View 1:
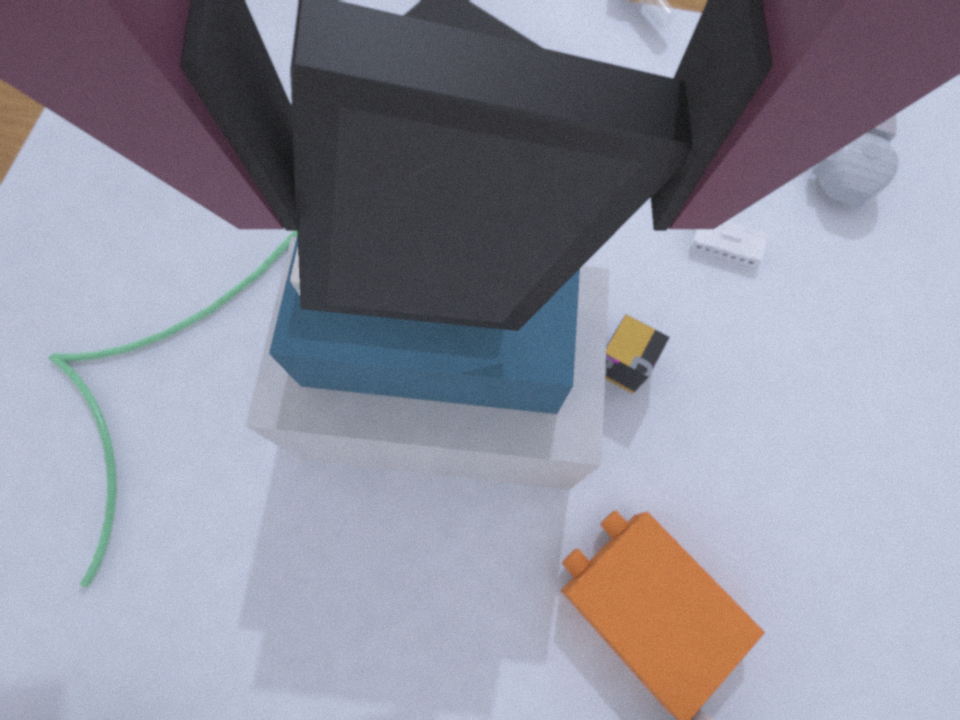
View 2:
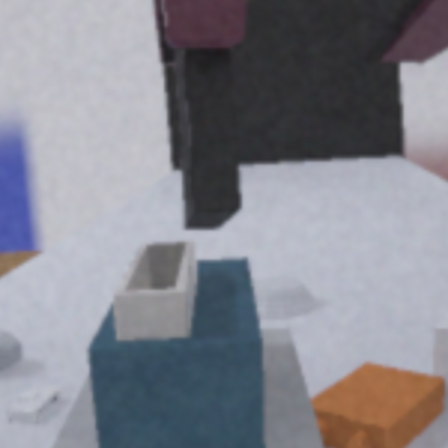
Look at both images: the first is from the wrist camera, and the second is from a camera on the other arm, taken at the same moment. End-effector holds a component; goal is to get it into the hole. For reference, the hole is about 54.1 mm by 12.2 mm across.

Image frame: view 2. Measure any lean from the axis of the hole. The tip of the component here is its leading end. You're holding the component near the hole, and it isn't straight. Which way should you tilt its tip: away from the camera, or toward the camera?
away
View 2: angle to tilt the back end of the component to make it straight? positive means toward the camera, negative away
+15.0°
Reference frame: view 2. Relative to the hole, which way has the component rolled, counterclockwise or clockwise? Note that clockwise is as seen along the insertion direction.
Counterclockwise
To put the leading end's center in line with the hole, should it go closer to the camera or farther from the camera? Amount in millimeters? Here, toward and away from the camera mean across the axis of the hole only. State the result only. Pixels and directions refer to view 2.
Closer, 5.3 mm
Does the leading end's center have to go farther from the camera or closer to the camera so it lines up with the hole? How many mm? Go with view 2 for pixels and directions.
Closer, 5.3 mm
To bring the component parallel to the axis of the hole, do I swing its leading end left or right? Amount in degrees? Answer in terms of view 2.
Right, 1.4°
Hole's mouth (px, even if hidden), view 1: (403, 265)
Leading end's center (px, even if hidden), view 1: (415, 299)
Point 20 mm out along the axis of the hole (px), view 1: (393, 224)
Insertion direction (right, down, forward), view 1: [-0.01, 0.32, 0.95]
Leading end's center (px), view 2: (209, 222)
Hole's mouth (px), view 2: (159, 263)
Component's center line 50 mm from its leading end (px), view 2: (198, 50)
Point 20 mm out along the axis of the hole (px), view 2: (153, 190)
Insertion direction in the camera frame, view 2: [0.09, 0.99, 0.14]
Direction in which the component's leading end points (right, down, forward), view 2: [0.04, 0.99, -0.12]
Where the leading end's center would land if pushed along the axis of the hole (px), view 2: (211, 255)
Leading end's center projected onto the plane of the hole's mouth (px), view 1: (418, 314)
